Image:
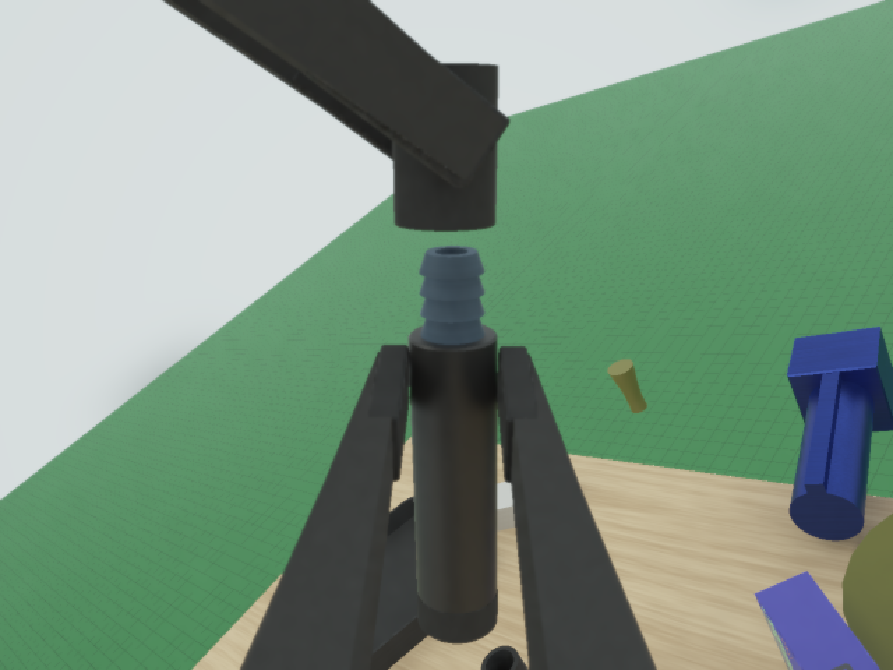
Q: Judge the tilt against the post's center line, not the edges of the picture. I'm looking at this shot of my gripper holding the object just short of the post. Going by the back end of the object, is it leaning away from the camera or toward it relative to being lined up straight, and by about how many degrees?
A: Away from the camera, 3°

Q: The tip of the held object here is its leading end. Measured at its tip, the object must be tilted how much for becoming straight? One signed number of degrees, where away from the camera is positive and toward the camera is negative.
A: +3°

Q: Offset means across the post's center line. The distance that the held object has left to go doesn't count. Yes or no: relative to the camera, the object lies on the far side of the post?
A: No

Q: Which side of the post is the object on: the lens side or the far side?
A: the lens side

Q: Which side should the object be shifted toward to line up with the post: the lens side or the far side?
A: the far side

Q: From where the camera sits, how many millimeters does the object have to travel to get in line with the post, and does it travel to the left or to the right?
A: 1 mm, to the right
